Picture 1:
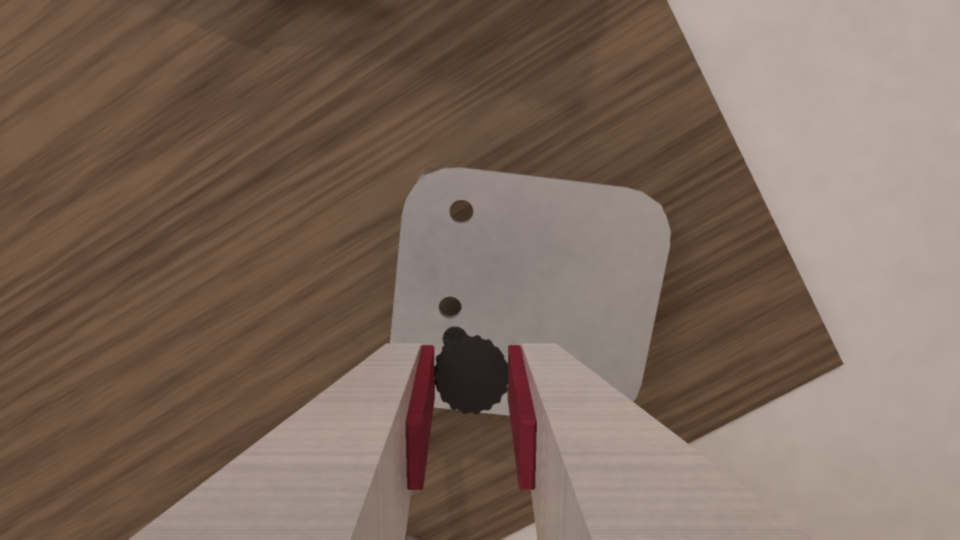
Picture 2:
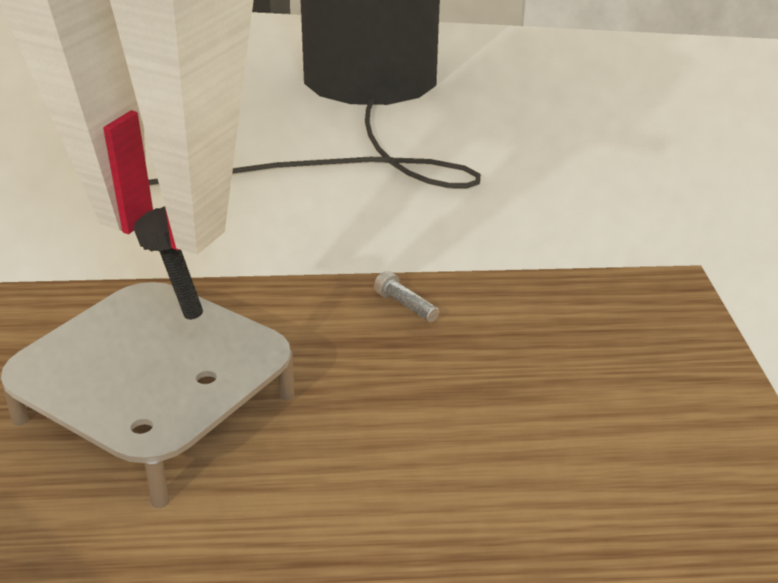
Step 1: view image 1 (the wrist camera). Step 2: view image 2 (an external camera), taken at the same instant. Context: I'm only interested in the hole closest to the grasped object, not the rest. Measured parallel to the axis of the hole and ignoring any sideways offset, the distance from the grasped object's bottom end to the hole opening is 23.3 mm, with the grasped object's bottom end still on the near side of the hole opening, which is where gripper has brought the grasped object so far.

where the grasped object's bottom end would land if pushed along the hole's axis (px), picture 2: (201, 375)
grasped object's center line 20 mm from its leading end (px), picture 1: (464, 359)
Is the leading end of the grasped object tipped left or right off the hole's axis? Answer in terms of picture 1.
left
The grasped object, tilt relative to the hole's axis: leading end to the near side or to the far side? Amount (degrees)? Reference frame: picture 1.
far side, 9°
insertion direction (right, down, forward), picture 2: [-0.01, 0.82, 0.57]
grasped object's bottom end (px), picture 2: (193, 313)
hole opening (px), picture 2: (206, 377)
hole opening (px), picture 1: (450, 307)
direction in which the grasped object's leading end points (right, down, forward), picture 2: [0.16, 0.78, 0.61]
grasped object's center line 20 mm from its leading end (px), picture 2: (173, 258)
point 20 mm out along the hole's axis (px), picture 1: (447, 333)
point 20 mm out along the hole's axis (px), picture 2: (200, 324)
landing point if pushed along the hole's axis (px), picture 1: (456, 307)
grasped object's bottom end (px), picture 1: (454, 337)
